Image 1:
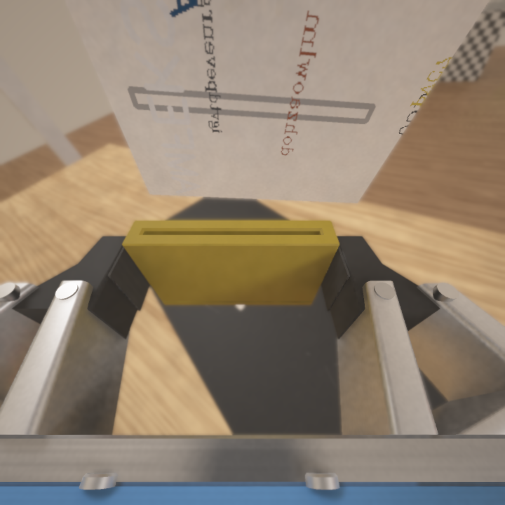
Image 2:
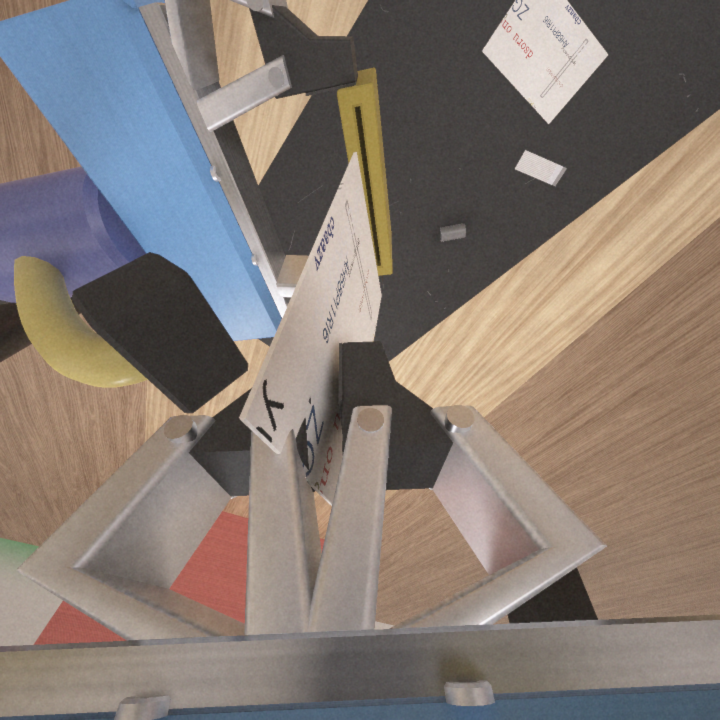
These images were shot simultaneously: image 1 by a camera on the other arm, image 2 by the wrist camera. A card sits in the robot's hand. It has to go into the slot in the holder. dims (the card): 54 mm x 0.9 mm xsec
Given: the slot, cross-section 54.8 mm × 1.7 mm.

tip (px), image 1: [256, 198]
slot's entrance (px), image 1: [231, 231]
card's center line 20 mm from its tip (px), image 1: [265, 116]
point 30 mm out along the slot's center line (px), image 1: [220, 124]
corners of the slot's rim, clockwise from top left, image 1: [145, 229], [318, 229], [319, 233], [143, 233]
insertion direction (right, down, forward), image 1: [0.00, 0.64, 0.77]
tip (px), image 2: [370, 237]
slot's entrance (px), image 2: [370, 201]
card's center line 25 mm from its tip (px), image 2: [359, 281]
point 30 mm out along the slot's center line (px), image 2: [367, 240]
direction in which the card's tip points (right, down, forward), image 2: [0.16, -0.79, 0.59]
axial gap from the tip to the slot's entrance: 0.013 m
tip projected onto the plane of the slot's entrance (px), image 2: [371, 221]
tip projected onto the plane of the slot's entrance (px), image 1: [256, 232]
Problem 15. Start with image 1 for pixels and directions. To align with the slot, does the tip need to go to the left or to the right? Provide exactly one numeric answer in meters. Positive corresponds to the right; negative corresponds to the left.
-0.007
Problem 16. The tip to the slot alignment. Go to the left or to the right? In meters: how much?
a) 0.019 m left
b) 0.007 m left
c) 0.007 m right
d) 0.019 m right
b
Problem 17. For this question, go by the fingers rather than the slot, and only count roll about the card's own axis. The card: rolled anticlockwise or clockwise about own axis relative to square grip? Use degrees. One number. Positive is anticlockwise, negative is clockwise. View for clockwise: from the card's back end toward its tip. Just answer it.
10
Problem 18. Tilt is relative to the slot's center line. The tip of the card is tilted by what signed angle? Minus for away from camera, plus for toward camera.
-7°
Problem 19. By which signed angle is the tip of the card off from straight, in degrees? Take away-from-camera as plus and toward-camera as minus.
+7°
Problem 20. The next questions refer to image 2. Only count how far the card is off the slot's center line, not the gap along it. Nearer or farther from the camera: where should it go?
nearer
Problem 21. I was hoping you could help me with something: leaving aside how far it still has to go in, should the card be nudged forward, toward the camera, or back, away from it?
forward
